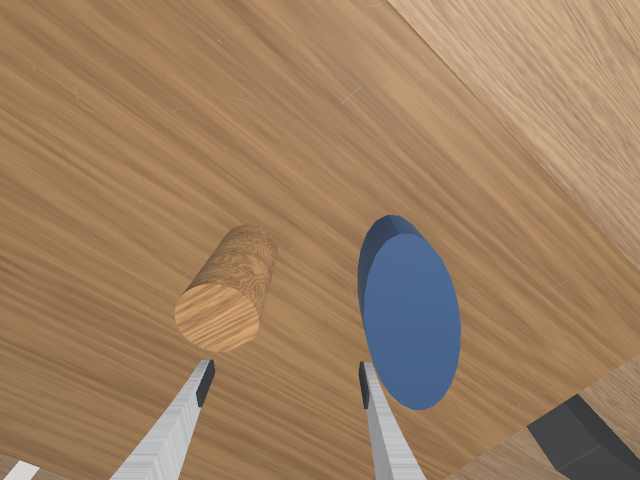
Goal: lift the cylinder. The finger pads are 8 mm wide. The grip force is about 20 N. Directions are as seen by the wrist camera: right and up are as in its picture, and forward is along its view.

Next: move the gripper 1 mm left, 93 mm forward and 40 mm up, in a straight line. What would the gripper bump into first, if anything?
The cylinder

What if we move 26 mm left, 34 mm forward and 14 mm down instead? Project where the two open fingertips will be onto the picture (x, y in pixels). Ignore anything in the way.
(190, 364) and (307, 366)

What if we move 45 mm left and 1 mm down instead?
(116, 368) and (262, 370)

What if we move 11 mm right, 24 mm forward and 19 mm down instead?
(250, 381) and (373, 383)
